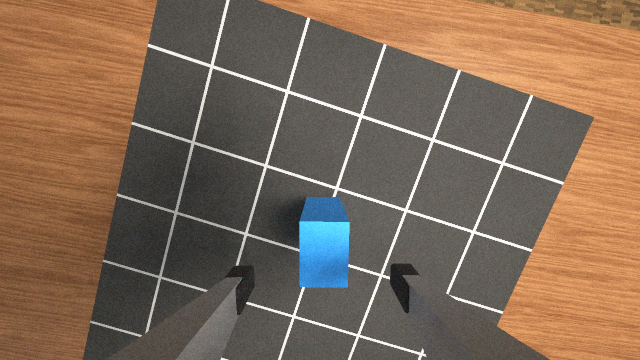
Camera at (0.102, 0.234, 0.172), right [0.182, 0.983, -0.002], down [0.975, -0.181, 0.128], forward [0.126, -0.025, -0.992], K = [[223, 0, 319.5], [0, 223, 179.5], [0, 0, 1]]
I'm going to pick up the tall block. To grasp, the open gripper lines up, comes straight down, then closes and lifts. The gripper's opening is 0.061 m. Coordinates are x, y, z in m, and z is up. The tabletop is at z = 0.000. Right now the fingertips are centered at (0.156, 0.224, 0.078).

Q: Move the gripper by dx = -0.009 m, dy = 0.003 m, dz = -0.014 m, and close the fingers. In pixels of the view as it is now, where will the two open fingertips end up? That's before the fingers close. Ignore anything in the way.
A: (264, 244) and (385, 242)

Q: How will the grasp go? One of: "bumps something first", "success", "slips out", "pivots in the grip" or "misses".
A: misses

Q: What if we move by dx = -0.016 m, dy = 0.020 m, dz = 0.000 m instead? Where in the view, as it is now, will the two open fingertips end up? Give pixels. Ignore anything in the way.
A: (291, 235) and (429, 233)

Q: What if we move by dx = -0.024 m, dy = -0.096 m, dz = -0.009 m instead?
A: (56, 254) and (181, 252)

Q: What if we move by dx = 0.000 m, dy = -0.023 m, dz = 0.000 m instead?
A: (205, 284) and (340, 283)

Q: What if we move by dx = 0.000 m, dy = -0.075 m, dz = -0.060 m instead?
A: (178, 247) and (262, 246)
